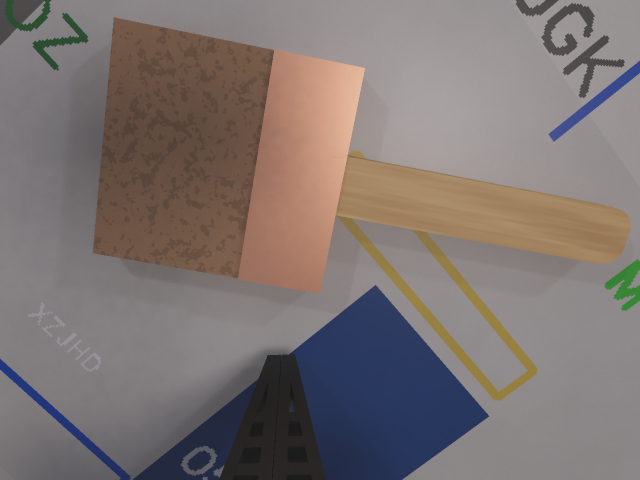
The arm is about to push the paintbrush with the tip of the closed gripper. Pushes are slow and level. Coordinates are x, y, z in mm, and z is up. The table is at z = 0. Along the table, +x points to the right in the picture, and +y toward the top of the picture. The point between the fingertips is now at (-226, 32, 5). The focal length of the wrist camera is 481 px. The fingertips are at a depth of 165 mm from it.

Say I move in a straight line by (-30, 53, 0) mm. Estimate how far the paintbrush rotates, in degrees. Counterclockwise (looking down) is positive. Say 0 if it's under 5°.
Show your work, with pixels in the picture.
The push goes from (281, 362) to (184, 210).
In the picture, it goes mostly up.
The center of mass is at (308, 178).
The push's line passes left of the center of mass.
Pushing up, left of the center of mass, turns it clockwise.
Answer: -17
